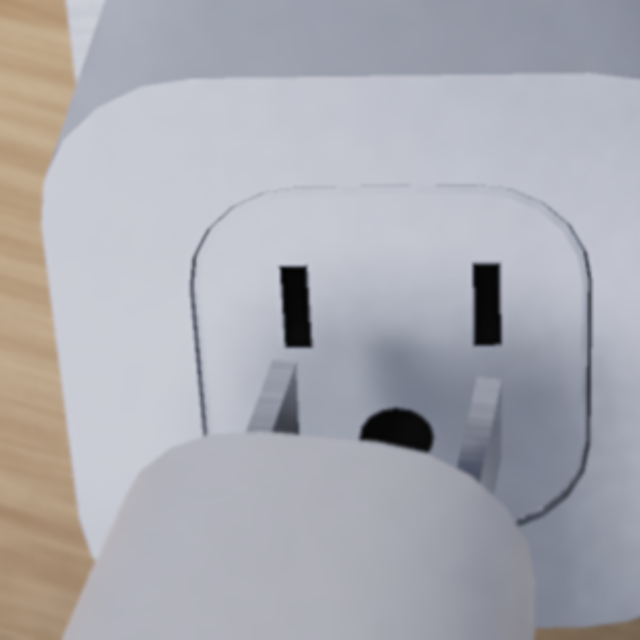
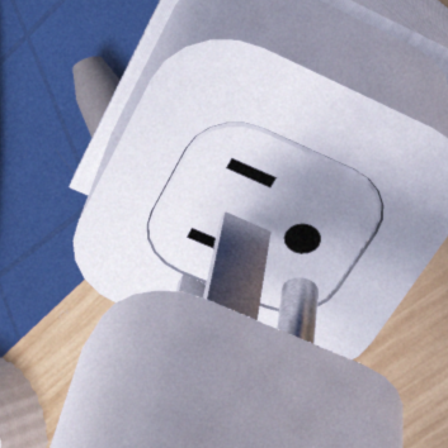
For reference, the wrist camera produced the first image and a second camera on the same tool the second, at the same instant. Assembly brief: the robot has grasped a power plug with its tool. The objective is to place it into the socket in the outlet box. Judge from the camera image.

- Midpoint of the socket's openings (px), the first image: [394, 368]
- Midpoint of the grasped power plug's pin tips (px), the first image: [389, 471]
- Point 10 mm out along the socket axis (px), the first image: [389, 464]
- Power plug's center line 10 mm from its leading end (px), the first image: [359, 581]
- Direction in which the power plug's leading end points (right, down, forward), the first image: [0.14, -0.47, 0.87]
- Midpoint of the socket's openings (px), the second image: [264, 222]
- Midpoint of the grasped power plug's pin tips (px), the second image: [260, 270]
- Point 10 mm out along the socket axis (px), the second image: [260, 267]
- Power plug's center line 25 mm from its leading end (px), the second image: [234, 435]
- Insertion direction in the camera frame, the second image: [0.00, -0.47, 0.88]
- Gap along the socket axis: 11 mm
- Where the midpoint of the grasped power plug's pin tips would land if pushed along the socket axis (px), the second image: [264, 222]
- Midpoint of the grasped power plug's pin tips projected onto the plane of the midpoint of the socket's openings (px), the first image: [394, 367]
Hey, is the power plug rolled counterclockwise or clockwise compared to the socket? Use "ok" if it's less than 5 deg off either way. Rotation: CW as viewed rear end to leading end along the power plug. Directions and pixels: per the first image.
ok
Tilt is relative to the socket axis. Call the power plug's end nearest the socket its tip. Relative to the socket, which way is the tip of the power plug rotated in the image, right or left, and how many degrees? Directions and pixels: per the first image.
Right, 8 degrees
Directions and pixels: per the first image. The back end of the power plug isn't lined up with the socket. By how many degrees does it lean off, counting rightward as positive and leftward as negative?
-8°
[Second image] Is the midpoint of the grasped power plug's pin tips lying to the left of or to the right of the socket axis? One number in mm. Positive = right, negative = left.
0
